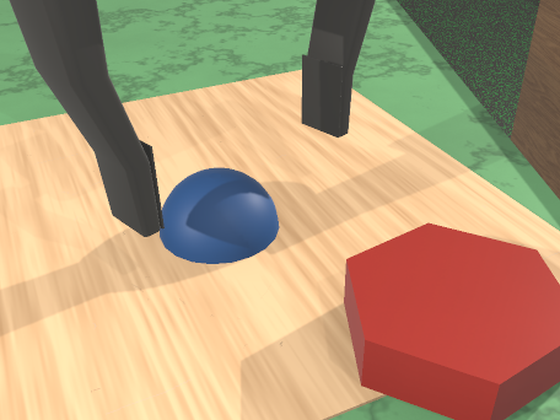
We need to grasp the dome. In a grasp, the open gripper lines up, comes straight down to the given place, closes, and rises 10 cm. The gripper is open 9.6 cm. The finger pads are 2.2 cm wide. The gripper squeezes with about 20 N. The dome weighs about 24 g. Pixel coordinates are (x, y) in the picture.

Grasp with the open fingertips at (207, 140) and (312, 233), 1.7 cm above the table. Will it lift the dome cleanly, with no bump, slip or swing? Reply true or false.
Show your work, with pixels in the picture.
Way in: clear.
The fingers overlap it by 0.8 cm from their tips.
They meet a corner or a slope.
That's too steep for friction to hold.
Answer: false
